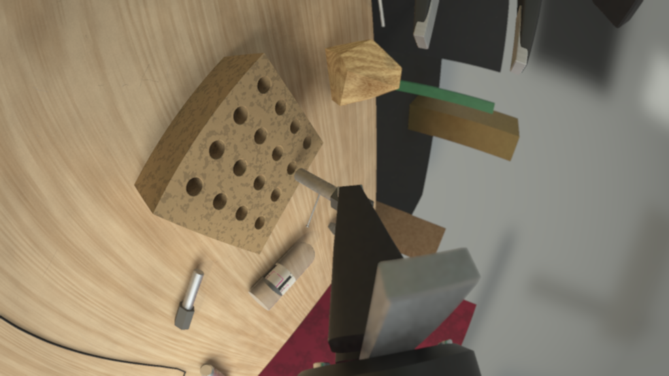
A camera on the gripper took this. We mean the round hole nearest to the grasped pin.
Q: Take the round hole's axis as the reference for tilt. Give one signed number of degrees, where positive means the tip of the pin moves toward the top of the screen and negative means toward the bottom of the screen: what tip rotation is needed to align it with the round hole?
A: -6
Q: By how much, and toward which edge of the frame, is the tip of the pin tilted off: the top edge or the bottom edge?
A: 6° toward the top edge
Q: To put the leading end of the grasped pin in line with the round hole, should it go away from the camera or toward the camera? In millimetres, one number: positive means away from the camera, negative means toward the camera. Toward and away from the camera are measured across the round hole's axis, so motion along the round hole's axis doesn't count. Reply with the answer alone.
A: -0.5
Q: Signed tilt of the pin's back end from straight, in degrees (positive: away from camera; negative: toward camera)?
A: -6°
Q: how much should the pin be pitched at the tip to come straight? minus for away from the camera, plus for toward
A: +6°
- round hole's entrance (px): [292, 167]
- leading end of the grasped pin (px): [298, 173]
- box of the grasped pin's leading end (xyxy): [294, 168, 302, 179]
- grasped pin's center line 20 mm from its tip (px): [320, 186]
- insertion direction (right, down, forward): [-0.83, -0.33, 0.46]
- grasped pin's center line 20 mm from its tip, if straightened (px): [323, 183]
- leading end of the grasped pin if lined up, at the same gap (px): [299, 170]
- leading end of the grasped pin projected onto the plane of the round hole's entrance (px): [291, 171]
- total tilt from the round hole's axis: 8 deg
